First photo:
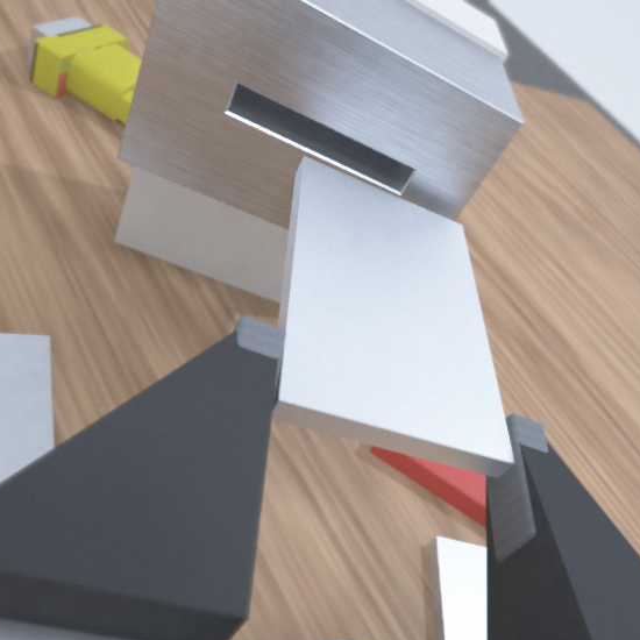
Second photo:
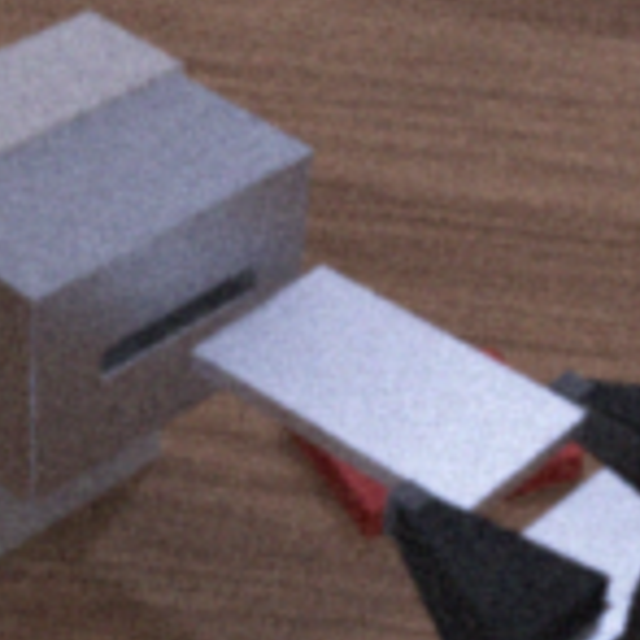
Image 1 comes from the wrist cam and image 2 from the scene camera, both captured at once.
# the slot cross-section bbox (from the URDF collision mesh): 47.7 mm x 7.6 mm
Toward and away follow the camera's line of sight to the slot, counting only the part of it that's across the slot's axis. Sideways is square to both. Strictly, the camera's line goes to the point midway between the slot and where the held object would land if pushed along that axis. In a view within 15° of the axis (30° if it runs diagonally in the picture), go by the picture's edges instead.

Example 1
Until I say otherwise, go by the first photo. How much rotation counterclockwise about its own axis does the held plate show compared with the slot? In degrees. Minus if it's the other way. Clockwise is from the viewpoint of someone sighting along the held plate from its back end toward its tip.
0
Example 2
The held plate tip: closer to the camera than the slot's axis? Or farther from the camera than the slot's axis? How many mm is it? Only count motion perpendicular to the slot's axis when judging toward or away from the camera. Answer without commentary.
11.0 mm farther
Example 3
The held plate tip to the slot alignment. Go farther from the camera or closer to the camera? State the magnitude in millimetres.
11.0 mm closer
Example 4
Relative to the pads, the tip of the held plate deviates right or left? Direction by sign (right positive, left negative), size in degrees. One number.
-3
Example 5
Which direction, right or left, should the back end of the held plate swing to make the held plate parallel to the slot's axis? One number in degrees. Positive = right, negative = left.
-3
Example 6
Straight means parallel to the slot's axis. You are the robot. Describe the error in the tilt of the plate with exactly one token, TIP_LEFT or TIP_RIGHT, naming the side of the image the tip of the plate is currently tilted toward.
TIP_LEFT
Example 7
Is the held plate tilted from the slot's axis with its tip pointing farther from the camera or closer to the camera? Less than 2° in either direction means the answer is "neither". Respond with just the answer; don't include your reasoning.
neither
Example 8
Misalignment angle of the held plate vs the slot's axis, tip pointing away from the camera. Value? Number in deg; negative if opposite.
-1
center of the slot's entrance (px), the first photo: (324, 142)
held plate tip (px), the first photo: (382, 200)
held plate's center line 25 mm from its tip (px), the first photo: (386, 259)
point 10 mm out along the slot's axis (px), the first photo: (321, 161)
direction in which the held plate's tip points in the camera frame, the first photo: [-0.07, -0.70, 0.71]
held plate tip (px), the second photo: (257, 315)
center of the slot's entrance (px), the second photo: (180, 320)
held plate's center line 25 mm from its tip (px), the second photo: (341, 364)
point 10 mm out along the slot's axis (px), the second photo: (212, 341)
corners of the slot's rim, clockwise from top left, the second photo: (104, 351), (254, 265), (252, 291), (103, 378)
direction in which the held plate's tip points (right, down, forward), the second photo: [-0.76, -0.39, 0.51]
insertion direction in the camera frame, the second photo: [-0.73, -0.41, 0.55]
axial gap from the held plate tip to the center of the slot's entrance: 6.4 mm
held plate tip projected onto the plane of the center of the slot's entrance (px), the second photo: (237, 302)
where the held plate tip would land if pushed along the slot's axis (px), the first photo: (382, 187)
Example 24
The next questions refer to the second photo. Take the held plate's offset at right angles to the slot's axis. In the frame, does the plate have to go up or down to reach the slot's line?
It has to go down in the frame.
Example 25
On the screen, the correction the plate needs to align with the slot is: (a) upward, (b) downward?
(b) downward
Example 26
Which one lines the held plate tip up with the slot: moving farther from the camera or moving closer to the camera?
closer
